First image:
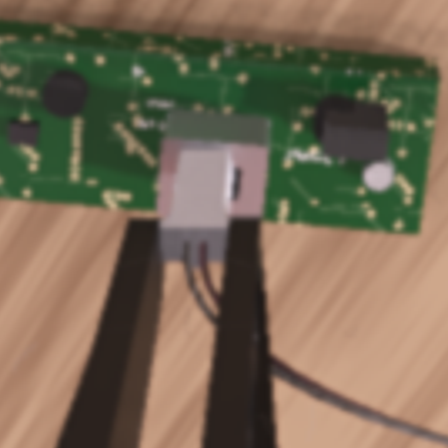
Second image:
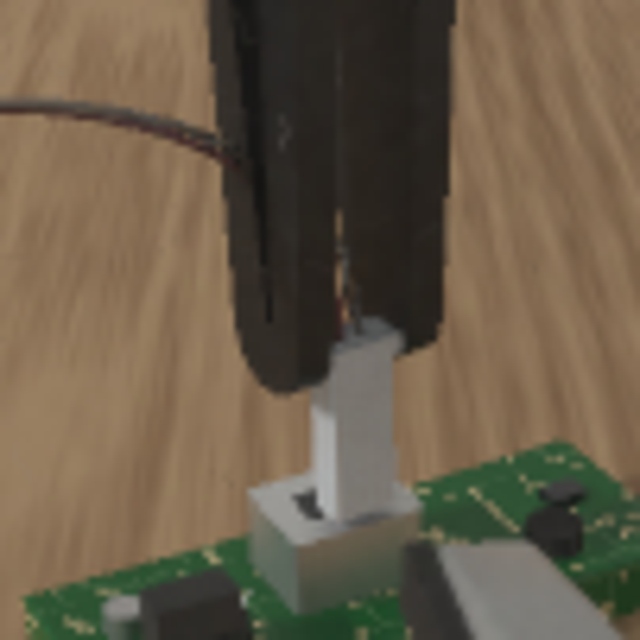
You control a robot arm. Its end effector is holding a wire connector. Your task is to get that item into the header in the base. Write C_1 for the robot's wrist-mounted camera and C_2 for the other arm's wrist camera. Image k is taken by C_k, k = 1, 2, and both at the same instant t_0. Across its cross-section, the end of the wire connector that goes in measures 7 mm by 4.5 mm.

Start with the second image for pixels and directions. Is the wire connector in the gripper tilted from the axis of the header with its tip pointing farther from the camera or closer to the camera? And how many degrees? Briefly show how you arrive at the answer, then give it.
If it were straight, the wire connector would be seen about 58° from end-on
It's seen about 59° from end-on
Its rear end leans 59 - 58 = 1° farther from the camera, so its tip points closer to the camera
=> Closer, 1 degree

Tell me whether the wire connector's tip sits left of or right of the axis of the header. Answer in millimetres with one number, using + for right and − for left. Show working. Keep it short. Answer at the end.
Tip at (356, 505), header at (334, 499)
Gap along the axis ≈ 0.4 mm
Pushed straight in, it lands at (356, 508)
Its miss has a component of 21.4 px right
Scale that way ≈ 9.92 px/mm
Offset = 21.4 / 9.92 = 2.2 mm
=> 2.2

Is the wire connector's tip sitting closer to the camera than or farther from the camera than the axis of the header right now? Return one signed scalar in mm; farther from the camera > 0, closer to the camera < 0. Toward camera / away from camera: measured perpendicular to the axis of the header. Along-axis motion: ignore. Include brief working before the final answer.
The second image: tip at (356, 505), header at (334, 499)
The first image: tip at (206, 164), header at (212, 181)
Let g be the gap along the axis, d the offset away from the second image's camera, and s the offset to the right in the second image
s ≈ 2.2 mm
In the second image it looks -0.7 mm out along the axis: 0.85 g + 0.53 d = -0.7
In the first image it looks -2.2 mm out along the axis: 0.5 g + 0.79 d - 0.35 s = -2.2
Solving: g = 0.5 mm, d = -2.1 mm
=> -2.1

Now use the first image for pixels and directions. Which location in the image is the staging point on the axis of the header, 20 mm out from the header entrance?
(201, 264)

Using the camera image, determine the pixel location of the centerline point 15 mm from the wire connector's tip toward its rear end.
(197, 226)

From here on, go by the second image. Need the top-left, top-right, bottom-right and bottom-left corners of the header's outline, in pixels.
(288, 497), (356, 477), (380, 500), (311, 521)

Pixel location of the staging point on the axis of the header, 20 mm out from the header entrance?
(328, 323)

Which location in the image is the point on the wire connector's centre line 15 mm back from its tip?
(351, 373)

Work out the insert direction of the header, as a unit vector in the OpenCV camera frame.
[0.08, 0.94, 0.34]

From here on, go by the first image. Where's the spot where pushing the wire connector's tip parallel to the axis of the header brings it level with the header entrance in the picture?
(206, 163)
